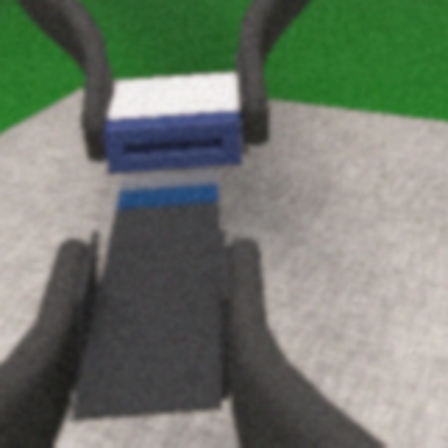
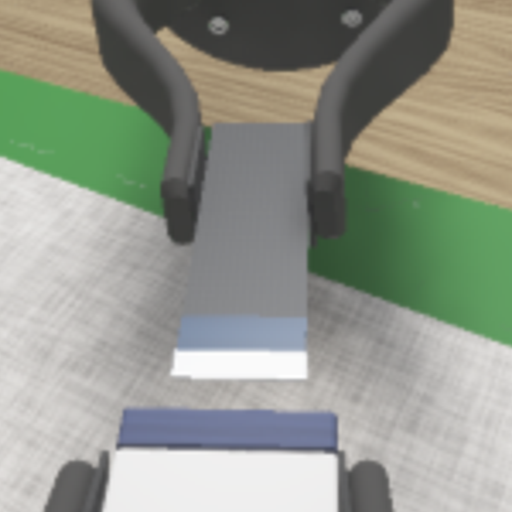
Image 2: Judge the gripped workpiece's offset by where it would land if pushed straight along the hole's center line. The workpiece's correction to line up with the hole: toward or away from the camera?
Toward

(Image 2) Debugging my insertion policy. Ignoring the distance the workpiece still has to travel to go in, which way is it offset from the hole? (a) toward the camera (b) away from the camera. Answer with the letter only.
b
